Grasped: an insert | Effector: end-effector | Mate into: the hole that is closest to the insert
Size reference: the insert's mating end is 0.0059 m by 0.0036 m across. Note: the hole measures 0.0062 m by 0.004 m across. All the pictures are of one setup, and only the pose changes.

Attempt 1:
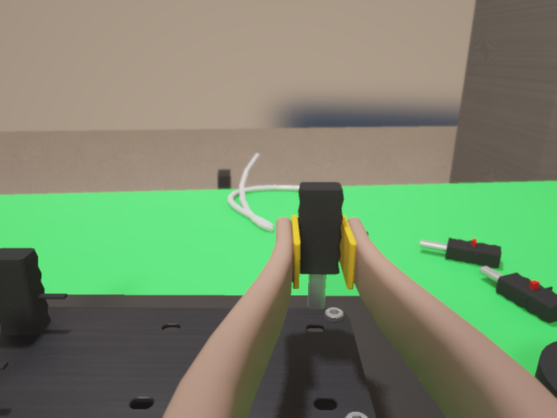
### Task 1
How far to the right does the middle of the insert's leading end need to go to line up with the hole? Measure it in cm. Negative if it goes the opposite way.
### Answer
0.0
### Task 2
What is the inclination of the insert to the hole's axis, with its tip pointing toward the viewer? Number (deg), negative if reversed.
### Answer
0

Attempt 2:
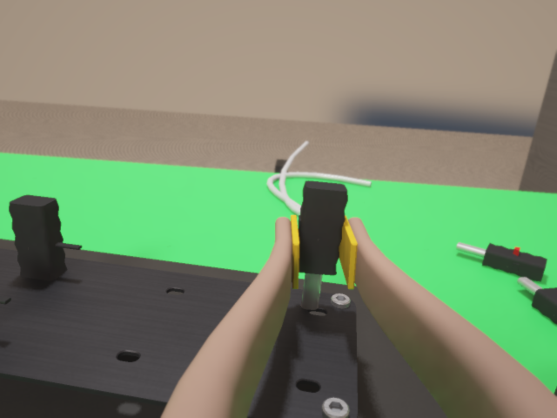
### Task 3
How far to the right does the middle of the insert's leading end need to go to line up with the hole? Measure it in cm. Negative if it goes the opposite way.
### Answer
0.3
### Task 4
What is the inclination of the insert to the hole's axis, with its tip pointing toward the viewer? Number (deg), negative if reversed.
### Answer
2

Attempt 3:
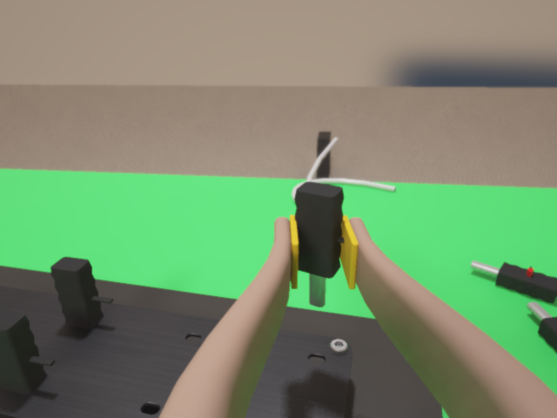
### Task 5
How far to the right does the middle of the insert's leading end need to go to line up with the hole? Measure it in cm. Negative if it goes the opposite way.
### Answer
0.0
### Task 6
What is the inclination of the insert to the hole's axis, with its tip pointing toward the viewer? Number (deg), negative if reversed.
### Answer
0
